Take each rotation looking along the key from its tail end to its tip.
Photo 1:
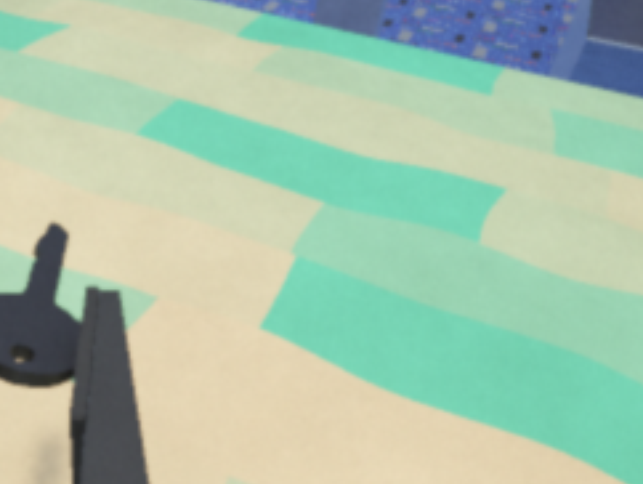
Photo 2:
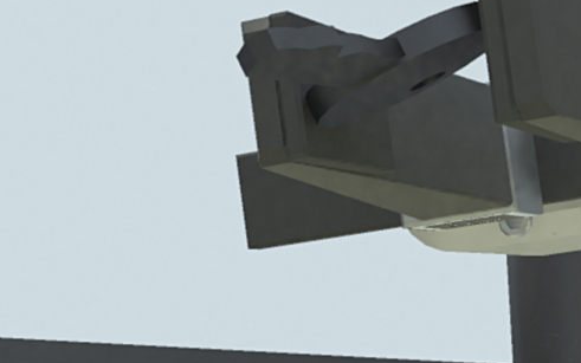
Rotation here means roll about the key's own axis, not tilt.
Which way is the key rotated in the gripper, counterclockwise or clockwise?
clockwise
